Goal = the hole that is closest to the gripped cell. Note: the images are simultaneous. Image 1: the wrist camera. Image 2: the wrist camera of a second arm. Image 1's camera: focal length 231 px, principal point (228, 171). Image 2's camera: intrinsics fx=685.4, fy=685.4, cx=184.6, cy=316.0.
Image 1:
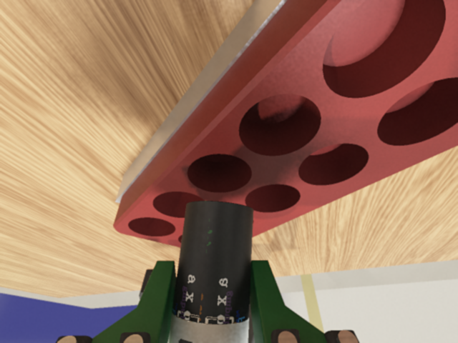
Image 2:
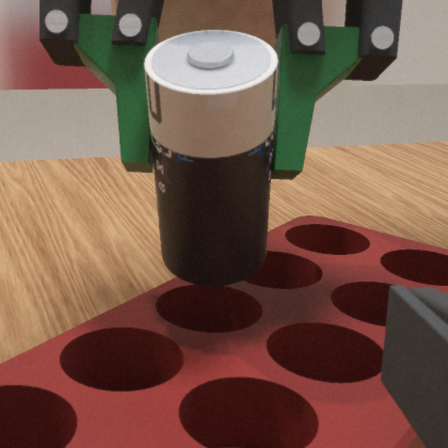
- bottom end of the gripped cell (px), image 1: (220, 207)
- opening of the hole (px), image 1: (219, 175)
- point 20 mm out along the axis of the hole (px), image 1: (219, 217)
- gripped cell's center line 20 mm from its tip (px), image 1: (215, 262)
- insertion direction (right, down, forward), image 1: [-0.02, -0.79, 0.61]
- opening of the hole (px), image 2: (209, 306)
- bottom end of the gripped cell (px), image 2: (213, 250)
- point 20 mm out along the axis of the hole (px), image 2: (214, 234)
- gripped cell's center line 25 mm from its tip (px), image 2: (212, 166)
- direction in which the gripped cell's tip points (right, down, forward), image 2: [0.04, 0.68, 0.73]
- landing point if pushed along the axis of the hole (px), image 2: (209, 306)
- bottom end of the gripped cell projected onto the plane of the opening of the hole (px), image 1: (220, 175)
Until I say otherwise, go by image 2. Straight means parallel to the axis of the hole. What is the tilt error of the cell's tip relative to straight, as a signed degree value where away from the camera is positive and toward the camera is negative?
+20°
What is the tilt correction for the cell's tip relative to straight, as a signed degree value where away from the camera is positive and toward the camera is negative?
-20°
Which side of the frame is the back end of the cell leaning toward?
Left
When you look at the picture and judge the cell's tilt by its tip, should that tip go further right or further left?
The tip should go further left.
